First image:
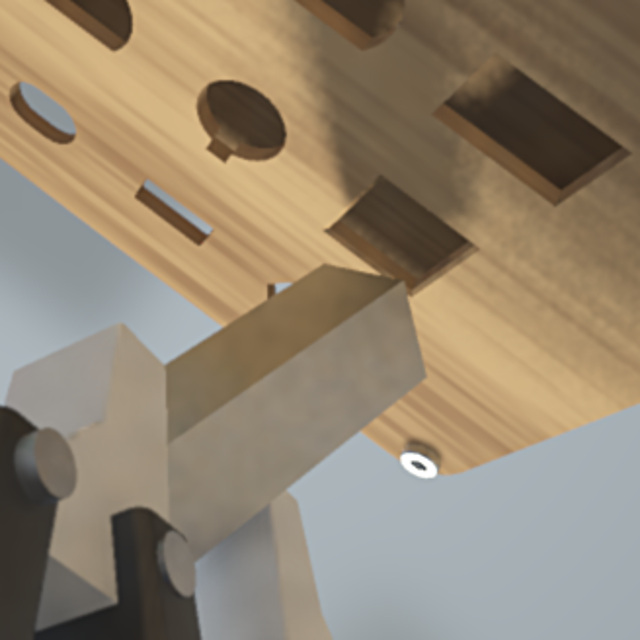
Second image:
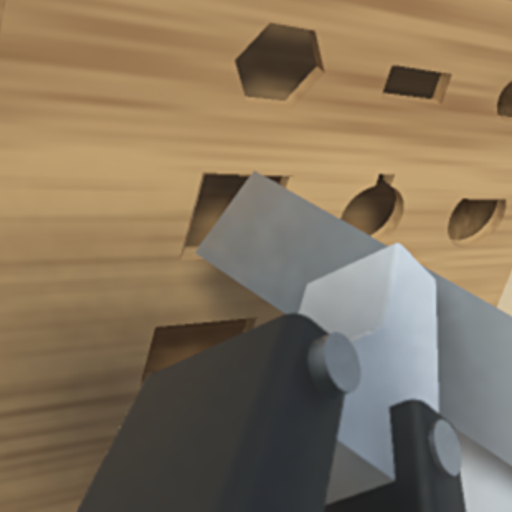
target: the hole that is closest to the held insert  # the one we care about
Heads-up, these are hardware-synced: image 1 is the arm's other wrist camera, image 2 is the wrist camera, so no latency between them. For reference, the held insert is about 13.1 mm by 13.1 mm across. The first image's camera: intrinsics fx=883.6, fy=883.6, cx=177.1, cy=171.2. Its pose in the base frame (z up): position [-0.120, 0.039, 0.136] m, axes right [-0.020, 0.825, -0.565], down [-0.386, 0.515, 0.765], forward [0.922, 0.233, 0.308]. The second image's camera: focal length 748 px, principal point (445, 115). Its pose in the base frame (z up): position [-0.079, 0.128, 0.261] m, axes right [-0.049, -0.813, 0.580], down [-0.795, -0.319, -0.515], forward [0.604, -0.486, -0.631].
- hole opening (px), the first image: (396, 239)
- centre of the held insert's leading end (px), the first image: (373, 318)
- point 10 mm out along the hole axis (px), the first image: (368, 294)
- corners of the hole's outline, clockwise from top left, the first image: (327, 230), (381, 179), (474, 248), (410, 293)
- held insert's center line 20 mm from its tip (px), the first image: (257, 401)
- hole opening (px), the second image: (238, 217)
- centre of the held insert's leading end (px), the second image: (248, 228)
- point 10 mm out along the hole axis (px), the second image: (262, 252)
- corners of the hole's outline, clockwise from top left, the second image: (205, 175), (290, 178), (267, 254), (183, 257)
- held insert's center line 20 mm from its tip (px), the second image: (355, 294)
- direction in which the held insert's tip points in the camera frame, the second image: [-0.81, -0.36, 0.45]
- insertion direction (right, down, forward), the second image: [-0.55, -0.41, 0.72]
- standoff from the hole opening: 10 mm
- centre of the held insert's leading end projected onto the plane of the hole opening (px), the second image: (225, 195)
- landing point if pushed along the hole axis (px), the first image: (399, 266)
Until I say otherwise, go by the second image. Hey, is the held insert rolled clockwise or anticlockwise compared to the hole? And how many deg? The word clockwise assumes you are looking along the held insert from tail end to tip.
clockwise, 34.8 degrees
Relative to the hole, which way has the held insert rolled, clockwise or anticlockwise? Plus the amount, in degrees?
clockwise, 34.8 degrees
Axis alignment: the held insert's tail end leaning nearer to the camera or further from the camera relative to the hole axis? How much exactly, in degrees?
further, 12.2 degrees
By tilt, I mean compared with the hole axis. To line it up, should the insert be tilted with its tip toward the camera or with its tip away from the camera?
Tilt it 12.2° with its tip away from the camera.
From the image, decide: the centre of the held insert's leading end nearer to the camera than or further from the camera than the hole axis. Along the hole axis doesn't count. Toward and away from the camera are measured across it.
nearer
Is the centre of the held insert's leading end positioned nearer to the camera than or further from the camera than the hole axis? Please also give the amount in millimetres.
nearer, 5 mm
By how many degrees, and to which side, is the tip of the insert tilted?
18.3° to the left
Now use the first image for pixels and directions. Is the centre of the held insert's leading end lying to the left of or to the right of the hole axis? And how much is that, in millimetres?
right, 2 mm
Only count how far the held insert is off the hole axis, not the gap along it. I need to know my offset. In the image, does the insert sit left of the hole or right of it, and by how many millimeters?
Right of it, 2 mm
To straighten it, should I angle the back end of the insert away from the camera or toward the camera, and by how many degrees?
Away from the camera, 2.9 degrees
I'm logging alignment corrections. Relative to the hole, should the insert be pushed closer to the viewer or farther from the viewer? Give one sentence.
It should be pushed closer to the viewer.
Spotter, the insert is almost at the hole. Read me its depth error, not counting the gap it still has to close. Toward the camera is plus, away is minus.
-5 mm
